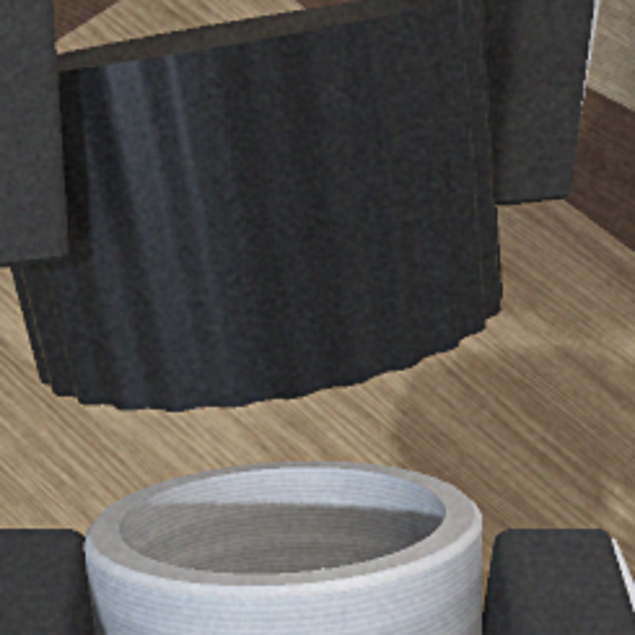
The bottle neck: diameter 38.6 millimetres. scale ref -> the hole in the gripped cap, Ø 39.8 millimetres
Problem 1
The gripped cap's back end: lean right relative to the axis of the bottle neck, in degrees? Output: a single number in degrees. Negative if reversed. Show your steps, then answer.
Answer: Leading end at [268, 324]
20 mm back along its center line: [232, 111]
If it were straight, that would be at [255, 107]
The difference has a component of 22.3 px left
At about 10.91 px/mm, that's 22.3 / 10.91 = 2.0 mm
Its back end leans asin(2.0 / 20) = 6° that way, so its leading end points right
Final answer: -6
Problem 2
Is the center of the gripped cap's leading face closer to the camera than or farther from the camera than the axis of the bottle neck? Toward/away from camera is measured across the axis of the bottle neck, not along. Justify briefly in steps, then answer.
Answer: Leading end at [268, 324], bottle neck at [282, 513]
Gap along the axis ≈ 17.0 mm
Pushed straight on, it lands at [278, 489]
Its miss has a component of 24.6 px farther from the camera
Scale that way ≈ 3.06 px/mm
Offset = 24.6 / 3.06 = 8.0 mm
Final answer: farther
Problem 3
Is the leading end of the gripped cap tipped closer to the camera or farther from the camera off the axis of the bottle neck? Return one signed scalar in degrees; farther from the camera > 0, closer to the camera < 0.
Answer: 6
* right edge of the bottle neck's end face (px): [471, 502]
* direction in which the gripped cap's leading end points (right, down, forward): [0.15, 0.88, 0.45]
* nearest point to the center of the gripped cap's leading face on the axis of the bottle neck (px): [271, 339]
